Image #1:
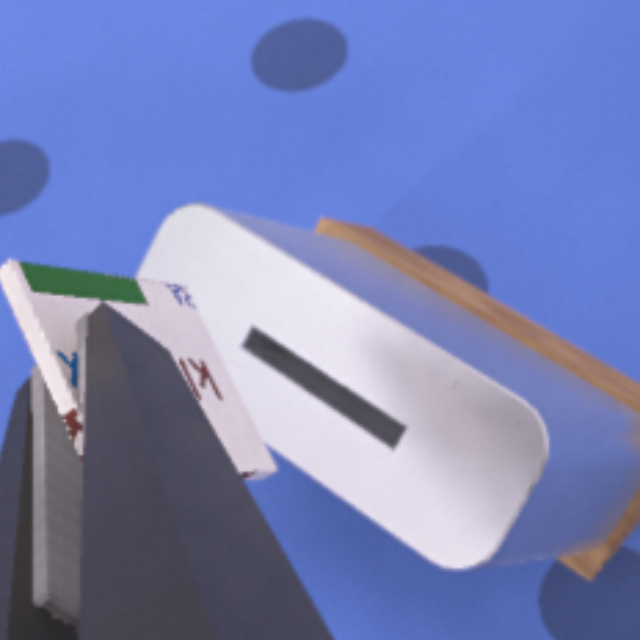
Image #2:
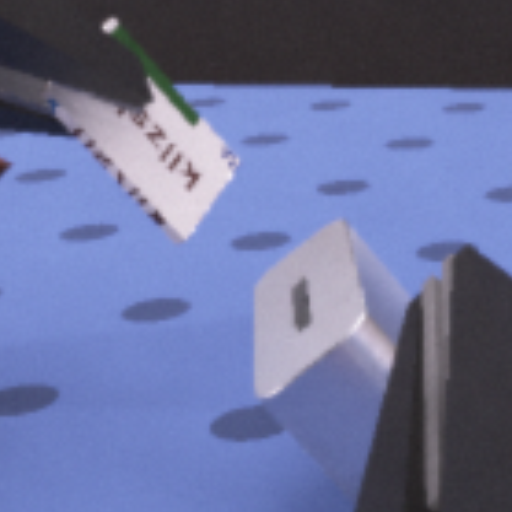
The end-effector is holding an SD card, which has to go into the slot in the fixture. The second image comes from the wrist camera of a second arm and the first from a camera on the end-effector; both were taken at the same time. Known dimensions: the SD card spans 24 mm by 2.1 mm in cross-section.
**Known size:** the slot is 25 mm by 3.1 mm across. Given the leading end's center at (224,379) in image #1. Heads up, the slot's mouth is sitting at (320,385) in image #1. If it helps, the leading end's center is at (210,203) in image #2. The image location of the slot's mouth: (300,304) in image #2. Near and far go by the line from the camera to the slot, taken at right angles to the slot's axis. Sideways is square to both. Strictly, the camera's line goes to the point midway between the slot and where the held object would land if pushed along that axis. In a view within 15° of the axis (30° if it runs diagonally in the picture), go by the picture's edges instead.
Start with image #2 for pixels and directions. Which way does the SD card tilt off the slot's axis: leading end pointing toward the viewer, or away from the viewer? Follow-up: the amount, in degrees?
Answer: 1 degree away

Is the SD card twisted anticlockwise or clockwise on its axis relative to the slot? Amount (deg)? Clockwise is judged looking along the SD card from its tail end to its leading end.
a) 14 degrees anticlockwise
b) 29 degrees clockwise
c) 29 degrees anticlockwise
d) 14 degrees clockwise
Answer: b

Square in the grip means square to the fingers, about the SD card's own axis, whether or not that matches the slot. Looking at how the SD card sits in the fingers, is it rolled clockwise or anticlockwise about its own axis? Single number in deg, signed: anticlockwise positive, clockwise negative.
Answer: -12

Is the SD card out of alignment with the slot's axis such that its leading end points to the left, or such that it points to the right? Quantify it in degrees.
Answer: 1 degree right
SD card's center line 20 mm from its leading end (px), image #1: (122,375)
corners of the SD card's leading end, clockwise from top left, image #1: (172,294), (186,284), (278,469), (263,479)
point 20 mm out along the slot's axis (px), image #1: (236,378)
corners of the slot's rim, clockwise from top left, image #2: (291,286), (305,275), (310,323), (295,334)
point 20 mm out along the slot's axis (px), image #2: (224,217)
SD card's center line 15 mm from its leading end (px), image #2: (149,135)
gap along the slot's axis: 23.4 mm
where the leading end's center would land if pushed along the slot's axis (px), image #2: (300,305)
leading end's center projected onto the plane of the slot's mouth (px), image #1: (323,387)

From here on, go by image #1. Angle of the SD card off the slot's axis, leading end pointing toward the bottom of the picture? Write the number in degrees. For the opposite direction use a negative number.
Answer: -1
